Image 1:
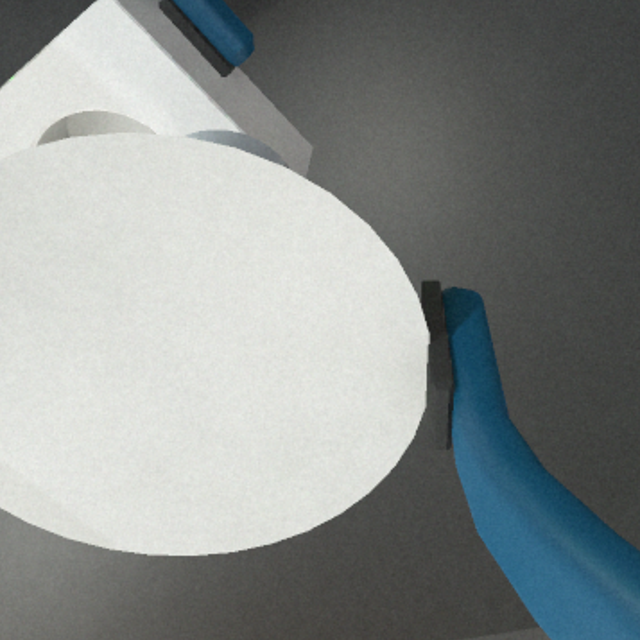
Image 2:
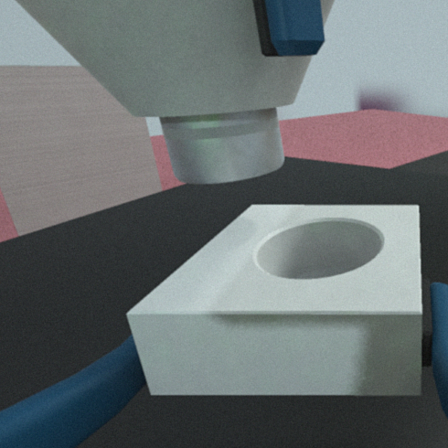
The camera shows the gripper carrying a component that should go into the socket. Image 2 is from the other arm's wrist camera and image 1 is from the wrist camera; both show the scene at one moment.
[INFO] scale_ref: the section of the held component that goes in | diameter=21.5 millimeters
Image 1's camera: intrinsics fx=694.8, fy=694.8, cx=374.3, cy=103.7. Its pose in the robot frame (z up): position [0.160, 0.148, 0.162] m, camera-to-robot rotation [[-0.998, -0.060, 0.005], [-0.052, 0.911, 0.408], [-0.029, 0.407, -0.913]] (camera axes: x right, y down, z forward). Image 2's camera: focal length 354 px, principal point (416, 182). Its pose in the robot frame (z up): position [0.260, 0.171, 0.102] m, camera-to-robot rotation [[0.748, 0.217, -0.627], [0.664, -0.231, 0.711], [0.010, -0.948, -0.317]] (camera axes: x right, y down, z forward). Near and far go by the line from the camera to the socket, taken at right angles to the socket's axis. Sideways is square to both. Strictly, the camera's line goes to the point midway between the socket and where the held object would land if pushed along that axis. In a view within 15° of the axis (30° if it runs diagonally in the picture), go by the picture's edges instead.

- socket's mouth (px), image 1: (107, 181)
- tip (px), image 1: (223, 195)
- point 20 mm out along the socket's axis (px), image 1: (51, 257)
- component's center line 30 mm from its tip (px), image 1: (172, 348)
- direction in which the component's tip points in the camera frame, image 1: [-0.03, -0.39, 0.92]
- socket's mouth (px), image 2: (321, 243)
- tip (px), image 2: (233, 170)
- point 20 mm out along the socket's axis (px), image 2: (312, 146)
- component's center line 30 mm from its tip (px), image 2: (202, 19)
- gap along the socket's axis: 13 mm
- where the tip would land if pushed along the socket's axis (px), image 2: (242, 222)
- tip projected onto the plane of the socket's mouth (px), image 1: (241, 153)

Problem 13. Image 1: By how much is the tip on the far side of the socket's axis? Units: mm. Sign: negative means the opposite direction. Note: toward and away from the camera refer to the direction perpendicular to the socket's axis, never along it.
-16

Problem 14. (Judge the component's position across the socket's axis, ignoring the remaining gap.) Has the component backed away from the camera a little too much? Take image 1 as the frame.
No

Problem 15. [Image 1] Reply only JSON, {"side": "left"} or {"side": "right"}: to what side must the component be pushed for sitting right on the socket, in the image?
{"side": "left"}

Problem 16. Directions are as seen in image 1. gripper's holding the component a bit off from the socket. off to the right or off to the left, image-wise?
to the right

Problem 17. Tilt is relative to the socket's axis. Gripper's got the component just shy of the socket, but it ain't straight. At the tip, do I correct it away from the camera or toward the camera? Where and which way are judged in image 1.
Toward

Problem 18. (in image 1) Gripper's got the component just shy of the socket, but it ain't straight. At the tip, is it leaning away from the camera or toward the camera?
Away

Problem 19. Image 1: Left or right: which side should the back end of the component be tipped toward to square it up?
Left

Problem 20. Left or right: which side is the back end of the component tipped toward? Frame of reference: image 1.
Right
